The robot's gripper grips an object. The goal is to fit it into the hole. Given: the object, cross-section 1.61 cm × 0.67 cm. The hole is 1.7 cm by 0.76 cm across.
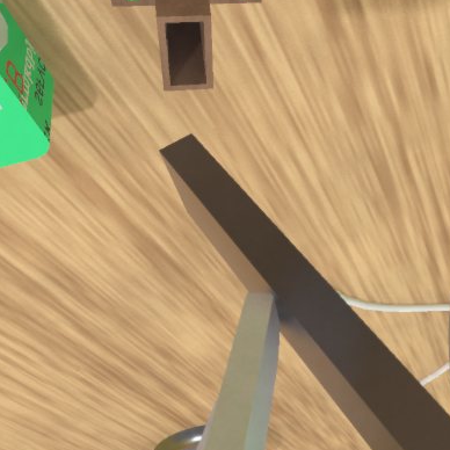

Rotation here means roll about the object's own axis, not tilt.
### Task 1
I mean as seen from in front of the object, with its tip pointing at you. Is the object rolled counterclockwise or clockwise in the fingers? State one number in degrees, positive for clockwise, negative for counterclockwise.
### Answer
12
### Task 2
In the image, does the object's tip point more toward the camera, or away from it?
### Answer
Away
